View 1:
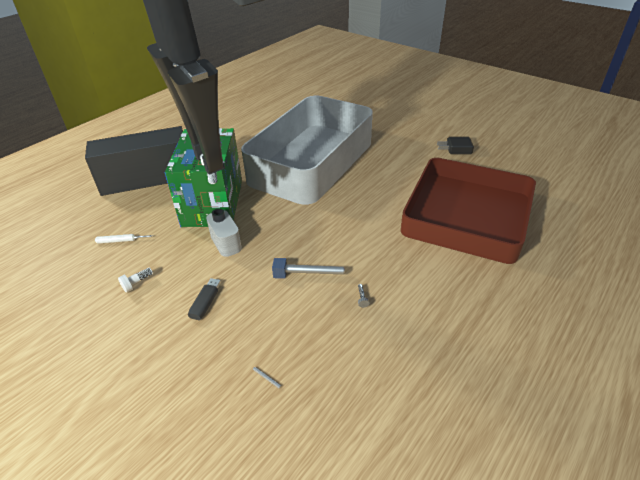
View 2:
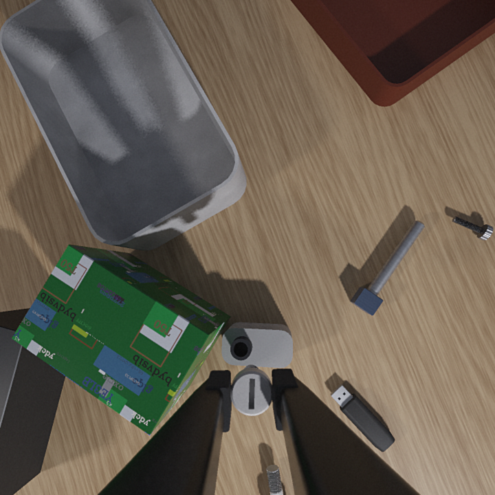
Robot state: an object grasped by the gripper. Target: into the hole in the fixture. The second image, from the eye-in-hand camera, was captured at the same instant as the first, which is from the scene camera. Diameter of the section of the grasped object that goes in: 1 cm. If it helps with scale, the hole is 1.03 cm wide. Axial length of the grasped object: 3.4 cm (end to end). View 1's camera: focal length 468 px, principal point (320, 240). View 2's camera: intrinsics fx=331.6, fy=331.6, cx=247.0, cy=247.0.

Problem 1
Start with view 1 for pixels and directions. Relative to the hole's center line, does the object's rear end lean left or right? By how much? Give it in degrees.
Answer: 3° right
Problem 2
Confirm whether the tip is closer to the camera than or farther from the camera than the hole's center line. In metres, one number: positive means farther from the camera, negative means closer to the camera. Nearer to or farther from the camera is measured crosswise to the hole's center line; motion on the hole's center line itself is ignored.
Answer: -0.0119
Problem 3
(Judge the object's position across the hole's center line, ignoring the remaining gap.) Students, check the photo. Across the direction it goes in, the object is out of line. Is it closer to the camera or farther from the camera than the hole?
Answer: Closer
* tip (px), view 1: (213, 181)
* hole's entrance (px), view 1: (217, 212)
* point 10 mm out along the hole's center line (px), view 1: (216, 205)
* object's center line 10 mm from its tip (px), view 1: (212, 174)
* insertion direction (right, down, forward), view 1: [0.02, 0.75, 0.67]
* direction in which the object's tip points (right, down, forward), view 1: [-0.06, 0.70, 0.71]
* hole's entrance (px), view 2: (240, 349)
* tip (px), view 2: (251, 373)
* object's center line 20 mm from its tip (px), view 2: (251, 384)
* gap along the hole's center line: 0.0519 m
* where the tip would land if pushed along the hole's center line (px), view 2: (257, 351)
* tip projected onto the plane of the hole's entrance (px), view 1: (220, 217)
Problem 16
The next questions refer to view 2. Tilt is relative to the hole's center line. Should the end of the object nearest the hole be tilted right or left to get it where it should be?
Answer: right
